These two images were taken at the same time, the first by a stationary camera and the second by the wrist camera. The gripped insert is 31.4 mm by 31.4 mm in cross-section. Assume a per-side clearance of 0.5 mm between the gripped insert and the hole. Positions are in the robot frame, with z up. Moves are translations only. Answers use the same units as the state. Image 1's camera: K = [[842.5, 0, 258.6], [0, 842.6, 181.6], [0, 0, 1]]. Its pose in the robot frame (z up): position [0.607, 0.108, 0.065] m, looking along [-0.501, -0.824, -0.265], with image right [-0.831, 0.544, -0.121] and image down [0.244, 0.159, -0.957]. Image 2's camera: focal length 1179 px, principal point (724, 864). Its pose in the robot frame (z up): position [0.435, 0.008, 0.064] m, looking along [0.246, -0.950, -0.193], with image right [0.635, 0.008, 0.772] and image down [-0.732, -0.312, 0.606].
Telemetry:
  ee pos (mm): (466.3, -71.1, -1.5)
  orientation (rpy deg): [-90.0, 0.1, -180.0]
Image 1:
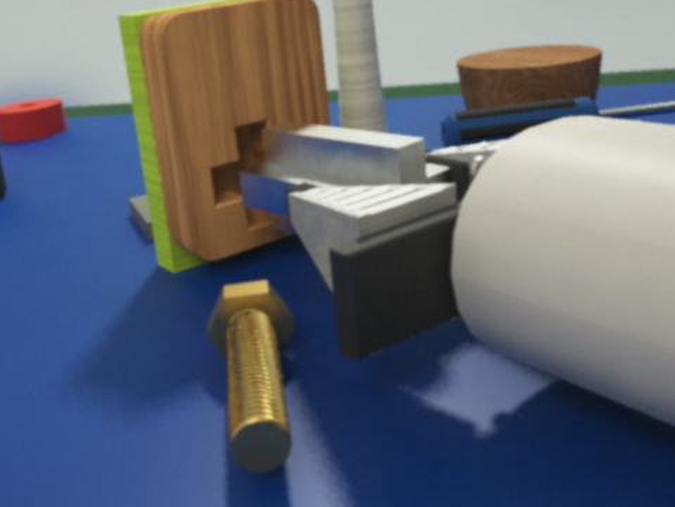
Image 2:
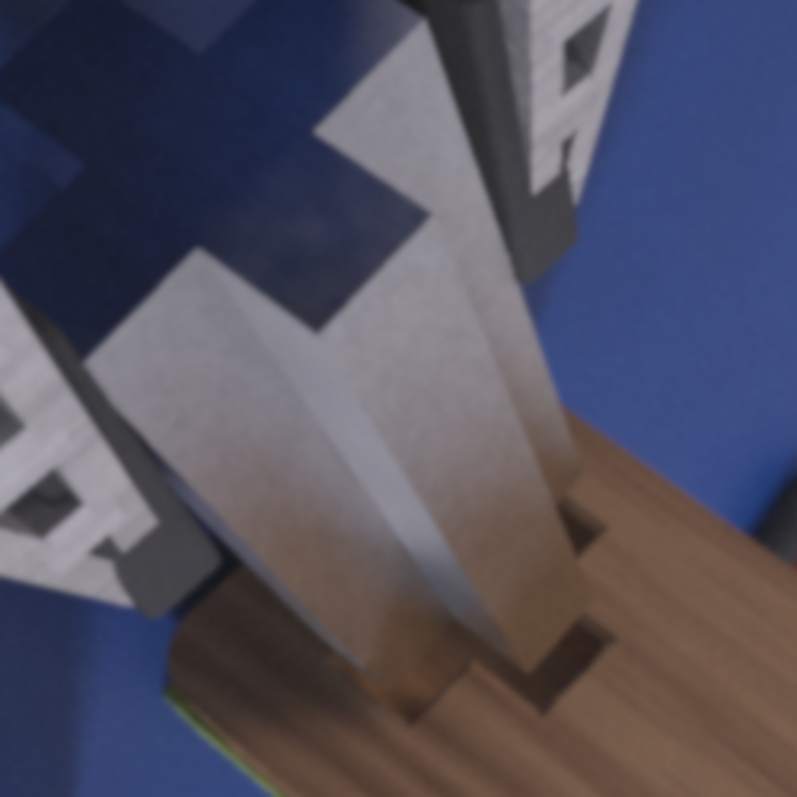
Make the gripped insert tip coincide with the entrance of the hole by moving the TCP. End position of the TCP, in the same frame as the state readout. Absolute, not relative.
(467.3, -82.0, -3.0)
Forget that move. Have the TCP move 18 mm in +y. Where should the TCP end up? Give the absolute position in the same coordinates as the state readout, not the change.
(466.3, -53.1, -1.5)
